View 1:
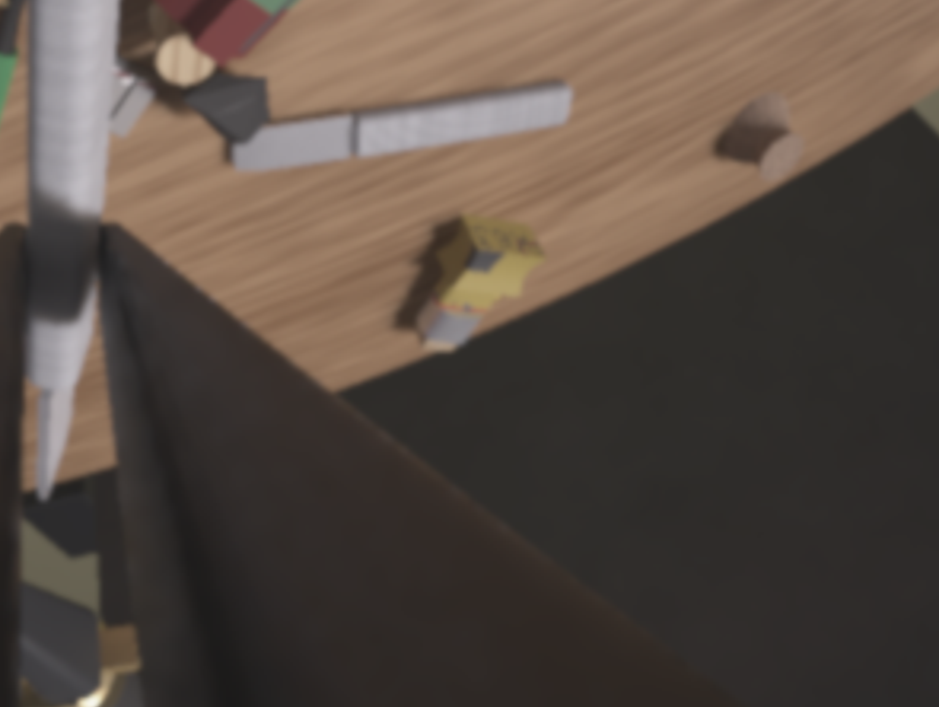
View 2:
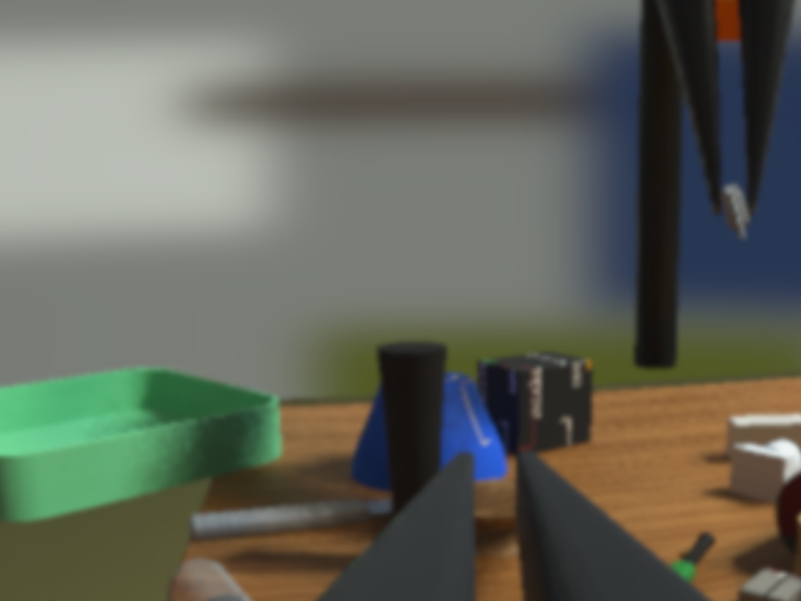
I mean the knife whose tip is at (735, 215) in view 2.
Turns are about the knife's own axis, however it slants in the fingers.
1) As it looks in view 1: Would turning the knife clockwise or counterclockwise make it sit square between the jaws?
counterclockwise

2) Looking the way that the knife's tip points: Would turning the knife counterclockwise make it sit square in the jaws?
yes

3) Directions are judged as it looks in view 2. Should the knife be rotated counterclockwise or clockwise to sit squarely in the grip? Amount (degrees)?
clockwise, 16.3°
